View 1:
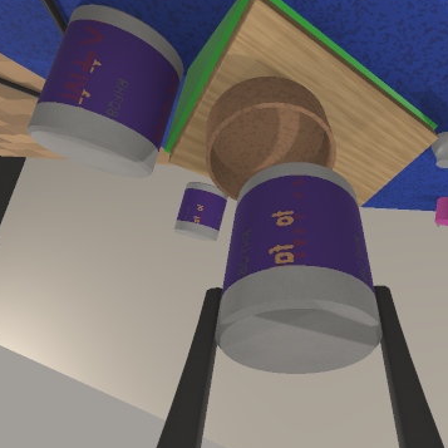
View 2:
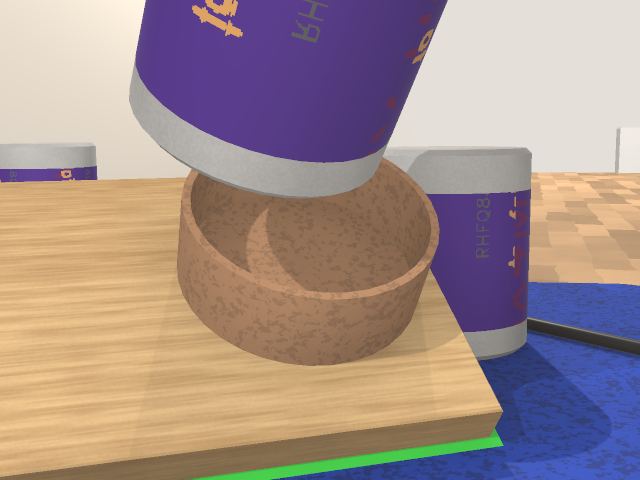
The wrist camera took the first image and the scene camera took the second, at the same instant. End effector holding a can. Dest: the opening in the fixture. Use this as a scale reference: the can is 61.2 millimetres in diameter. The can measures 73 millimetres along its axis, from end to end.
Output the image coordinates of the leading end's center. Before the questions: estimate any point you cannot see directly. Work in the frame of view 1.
[297, 208]
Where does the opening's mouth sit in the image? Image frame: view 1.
[272, 162]
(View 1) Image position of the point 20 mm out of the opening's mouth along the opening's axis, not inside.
[277, 189]
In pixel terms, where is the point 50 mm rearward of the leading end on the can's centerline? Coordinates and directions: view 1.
[298, 293]
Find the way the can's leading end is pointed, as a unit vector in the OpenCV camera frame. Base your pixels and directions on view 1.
[-0.02, -0.74, 0.67]
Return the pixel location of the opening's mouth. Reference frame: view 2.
[312, 206]
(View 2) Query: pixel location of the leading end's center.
[256, 126]
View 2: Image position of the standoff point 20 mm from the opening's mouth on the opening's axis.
[326, 142]
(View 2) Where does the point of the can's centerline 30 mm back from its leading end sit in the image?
[291, 9]
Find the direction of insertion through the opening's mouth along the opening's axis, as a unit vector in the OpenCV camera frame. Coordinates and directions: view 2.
[-0.16, 0.75, 0.65]
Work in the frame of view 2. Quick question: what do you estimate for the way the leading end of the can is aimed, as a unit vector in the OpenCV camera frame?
[-0.30, 0.77, 0.57]
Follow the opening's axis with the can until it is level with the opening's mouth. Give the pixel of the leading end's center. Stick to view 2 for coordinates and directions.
[247, 194]
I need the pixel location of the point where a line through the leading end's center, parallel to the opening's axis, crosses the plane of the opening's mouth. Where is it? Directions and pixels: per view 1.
[291, 180]
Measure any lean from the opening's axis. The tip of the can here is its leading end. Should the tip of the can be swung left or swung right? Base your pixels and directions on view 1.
It should be swung left.
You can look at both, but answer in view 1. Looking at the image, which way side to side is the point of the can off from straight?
Right
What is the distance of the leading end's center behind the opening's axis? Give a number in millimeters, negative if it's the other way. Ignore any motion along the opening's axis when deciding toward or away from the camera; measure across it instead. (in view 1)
14.9
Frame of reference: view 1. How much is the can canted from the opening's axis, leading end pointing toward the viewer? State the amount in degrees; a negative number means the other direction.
-5
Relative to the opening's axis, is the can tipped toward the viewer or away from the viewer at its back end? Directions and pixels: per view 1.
Toward
